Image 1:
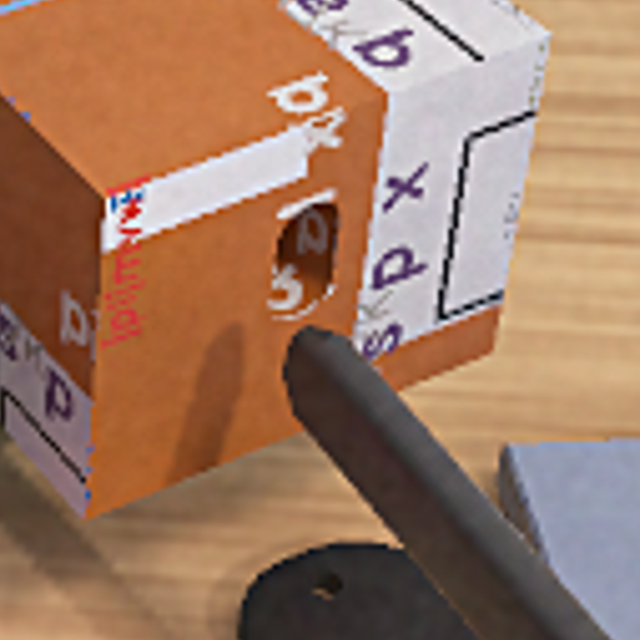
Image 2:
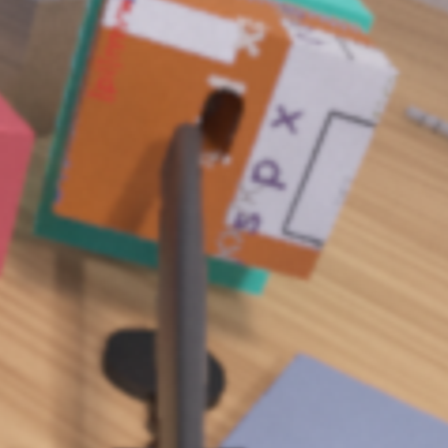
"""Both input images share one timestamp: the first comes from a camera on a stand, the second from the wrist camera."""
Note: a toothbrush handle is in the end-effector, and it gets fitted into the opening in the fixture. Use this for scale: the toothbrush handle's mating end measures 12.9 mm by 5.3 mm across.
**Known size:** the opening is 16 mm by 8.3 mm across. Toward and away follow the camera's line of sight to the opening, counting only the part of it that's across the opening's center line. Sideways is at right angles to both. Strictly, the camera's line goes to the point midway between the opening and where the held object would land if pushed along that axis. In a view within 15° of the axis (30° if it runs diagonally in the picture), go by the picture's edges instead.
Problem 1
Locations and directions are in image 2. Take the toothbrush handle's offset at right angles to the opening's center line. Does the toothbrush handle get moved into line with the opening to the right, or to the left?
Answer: right

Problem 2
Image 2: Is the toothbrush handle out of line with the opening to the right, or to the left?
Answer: left

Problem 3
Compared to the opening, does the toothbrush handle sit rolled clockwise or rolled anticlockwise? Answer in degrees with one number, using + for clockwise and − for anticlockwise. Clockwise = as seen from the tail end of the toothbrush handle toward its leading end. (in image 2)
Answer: 0

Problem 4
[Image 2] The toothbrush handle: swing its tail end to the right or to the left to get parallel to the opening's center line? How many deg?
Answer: 3° right

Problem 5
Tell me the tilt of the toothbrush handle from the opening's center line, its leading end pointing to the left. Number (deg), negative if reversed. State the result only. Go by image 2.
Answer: -3

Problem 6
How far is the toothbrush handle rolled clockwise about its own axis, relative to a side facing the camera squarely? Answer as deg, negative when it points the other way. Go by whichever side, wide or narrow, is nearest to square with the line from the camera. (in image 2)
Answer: +19

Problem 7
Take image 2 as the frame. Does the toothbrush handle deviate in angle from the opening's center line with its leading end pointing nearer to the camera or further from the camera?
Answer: Nearer

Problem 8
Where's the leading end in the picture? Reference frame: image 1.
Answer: (297, 350)

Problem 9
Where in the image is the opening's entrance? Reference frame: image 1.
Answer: (305, 261)

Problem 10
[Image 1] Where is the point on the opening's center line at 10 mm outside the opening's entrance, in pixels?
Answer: (362, 315)

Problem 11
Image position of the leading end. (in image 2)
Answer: (180, 143)

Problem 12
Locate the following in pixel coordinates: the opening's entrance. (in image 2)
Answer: (217, 126)

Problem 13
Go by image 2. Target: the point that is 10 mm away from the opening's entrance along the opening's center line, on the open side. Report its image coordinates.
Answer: (220, 143)

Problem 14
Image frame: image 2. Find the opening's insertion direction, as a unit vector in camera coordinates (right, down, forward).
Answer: [0.00, -0.57, 0.82]

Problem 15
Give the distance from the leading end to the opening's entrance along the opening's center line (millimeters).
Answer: 8.9

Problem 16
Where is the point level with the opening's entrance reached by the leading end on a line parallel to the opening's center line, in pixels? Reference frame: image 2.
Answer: (178, 129)

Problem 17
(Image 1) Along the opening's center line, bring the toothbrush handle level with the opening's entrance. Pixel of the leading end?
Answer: (247, 301)
